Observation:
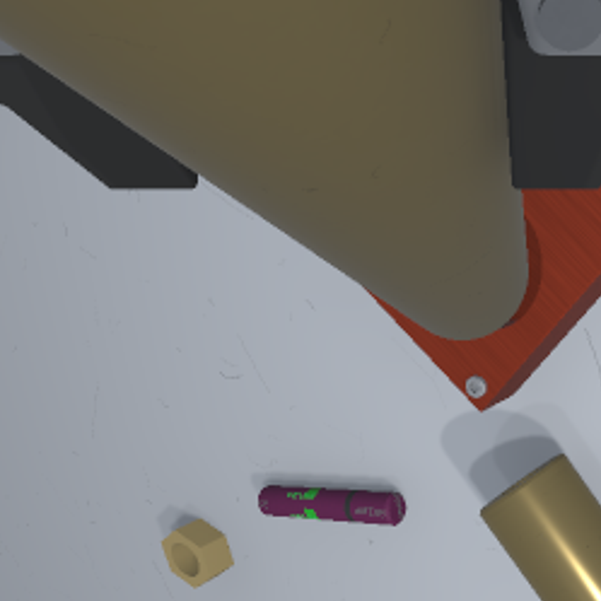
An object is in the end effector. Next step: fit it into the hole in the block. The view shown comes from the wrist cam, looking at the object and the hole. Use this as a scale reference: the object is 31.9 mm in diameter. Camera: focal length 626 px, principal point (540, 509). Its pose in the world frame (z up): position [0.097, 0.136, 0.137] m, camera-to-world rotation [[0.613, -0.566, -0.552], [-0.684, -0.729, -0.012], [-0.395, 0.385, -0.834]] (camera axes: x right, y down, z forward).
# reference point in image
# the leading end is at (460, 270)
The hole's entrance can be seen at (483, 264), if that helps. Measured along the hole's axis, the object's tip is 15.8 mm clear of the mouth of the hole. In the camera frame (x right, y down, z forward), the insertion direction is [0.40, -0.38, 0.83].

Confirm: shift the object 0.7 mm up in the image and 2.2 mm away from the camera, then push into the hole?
Not yet. Swing the object's back end 13° down in the image and 25° away from the camera, pivoting on its leading end. Then make that move, and guide it straight in.

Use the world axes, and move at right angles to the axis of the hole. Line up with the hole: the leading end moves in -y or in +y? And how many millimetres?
2.0 mm +y

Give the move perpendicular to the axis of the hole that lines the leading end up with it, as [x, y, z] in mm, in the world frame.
[-1.2, 2.0, 0.0]

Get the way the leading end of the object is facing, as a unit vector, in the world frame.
[-0.45, 0.10, -0.88]

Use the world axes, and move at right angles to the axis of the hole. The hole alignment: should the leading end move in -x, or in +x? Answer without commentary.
-x

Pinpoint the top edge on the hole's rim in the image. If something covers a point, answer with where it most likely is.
(473, 193)

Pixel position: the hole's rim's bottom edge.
(492, 330)

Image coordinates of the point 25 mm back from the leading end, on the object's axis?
(444, 243)

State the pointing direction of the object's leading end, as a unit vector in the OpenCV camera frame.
[0.00, -0.16, 0.99]

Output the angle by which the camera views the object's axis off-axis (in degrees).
13

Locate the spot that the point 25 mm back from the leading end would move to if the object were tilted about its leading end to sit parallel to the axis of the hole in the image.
(398, 279)

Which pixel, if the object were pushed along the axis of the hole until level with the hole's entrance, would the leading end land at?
(491, 266)
